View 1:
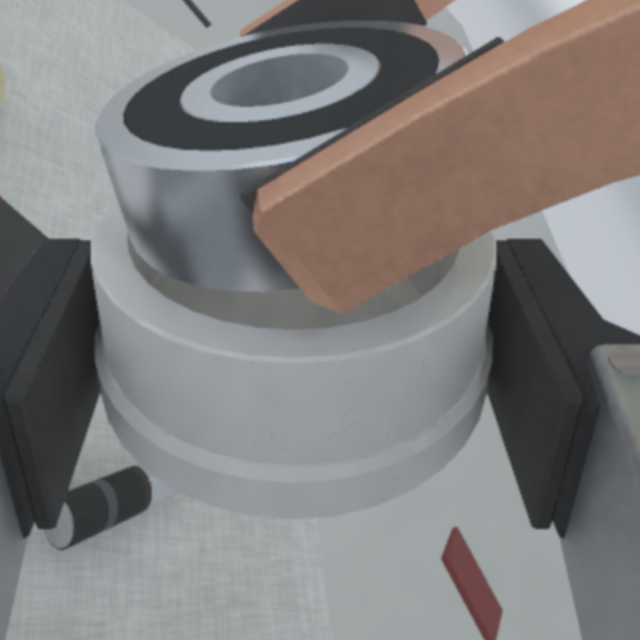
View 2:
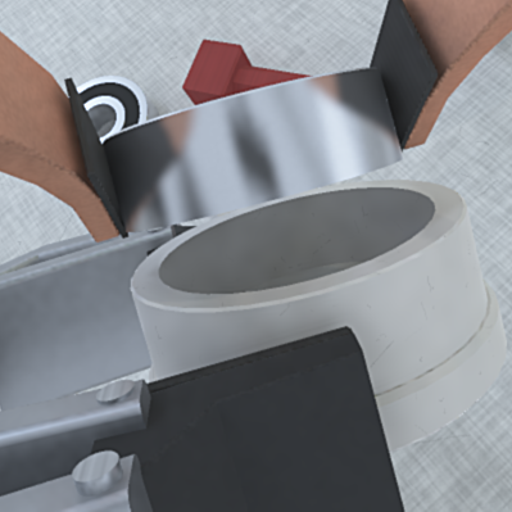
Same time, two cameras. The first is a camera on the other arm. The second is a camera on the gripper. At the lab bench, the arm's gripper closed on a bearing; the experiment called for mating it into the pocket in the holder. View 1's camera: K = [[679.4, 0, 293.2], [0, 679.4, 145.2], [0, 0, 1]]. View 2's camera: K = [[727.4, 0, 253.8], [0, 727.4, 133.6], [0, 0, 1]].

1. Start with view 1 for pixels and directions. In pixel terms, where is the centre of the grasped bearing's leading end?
(299, 181)
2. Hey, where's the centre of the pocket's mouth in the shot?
(293, 219)
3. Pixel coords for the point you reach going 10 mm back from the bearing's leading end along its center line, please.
(285, 112)
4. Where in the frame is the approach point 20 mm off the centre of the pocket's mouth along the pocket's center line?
(293, 87)
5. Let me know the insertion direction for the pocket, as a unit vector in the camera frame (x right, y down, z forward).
[0.00, 0.90, 0.43]
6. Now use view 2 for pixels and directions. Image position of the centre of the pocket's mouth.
(294, 233)
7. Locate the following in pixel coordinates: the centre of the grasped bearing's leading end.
(264, 193)
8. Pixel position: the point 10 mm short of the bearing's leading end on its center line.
(248, 134)
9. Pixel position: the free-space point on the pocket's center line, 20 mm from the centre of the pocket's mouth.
(264, 116)
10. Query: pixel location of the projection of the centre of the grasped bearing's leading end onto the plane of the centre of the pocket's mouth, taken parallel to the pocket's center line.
(276, 239)
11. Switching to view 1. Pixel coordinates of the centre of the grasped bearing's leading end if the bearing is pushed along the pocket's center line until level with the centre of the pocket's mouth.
(299, 231)
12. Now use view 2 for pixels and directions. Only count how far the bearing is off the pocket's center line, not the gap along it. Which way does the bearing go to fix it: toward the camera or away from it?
Away from the camera, 0.9 mm.
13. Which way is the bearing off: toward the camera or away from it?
Toward the camera, 0.9 mm.
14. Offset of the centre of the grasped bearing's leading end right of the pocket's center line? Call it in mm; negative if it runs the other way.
-3.2
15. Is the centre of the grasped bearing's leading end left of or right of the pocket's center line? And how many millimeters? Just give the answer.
left, 3.2 mm
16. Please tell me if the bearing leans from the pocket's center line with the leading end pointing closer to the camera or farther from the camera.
closer
